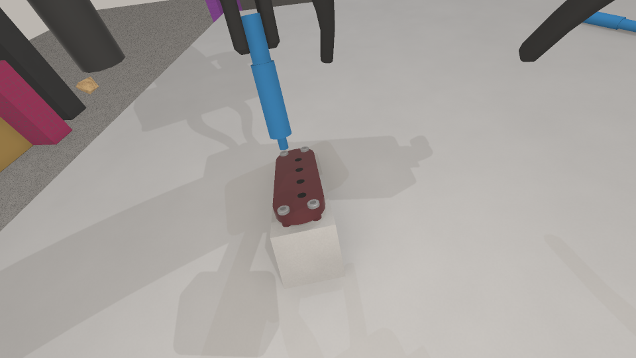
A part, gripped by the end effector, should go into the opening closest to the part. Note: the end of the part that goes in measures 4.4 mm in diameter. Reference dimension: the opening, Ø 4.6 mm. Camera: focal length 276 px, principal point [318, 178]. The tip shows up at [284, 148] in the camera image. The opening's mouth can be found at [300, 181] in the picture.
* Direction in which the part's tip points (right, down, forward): [0.17, 0.86, 0.49]
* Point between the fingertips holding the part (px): [258, 50]
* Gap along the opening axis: 20.9 mm
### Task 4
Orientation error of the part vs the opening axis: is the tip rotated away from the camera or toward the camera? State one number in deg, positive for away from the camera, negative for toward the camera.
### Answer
0.0
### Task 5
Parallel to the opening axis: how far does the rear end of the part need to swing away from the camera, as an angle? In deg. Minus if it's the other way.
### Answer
0.0
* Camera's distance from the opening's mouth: 14.6 cm
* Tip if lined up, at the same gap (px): [291, 145]
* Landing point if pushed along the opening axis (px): [293, 184]
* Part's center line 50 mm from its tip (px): [254, 33]
